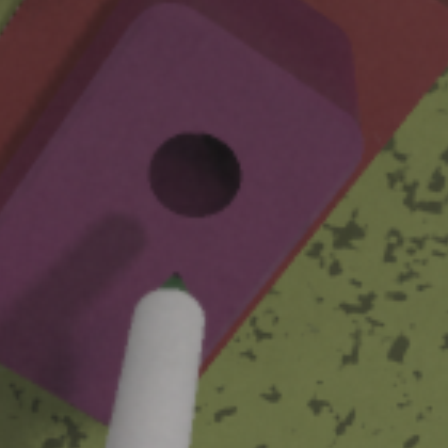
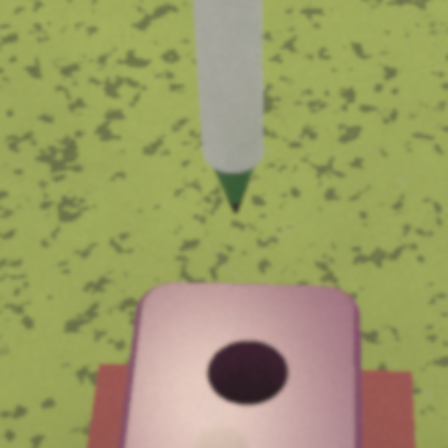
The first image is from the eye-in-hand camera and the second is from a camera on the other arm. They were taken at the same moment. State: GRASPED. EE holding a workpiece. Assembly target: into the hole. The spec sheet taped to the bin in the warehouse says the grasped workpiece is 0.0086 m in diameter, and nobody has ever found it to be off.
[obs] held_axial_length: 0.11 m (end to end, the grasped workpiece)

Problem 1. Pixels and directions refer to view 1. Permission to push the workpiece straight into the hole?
Not yet. Move the workpiece 2 mm to the far side. Then slide it straight in.
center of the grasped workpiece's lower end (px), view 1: (176, 275)
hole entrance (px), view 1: (194, 175)
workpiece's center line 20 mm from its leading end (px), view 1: (163, 351)
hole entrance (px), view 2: (247, 372)
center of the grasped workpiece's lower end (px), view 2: (235, 211)
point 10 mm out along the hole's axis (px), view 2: (246, 336)
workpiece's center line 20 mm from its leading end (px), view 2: (231, 110)
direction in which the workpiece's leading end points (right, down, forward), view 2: [-0.01, 0.62, 0.78]
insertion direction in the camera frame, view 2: [-0.01, 0.62, 0.78]
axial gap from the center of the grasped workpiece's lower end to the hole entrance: 38 mm
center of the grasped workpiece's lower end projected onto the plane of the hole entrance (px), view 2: (240, 364)
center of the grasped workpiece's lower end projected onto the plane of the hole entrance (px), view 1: (194, 163)

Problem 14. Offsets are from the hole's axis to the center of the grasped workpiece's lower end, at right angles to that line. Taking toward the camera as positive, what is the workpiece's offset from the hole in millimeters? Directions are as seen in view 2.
-2 mm
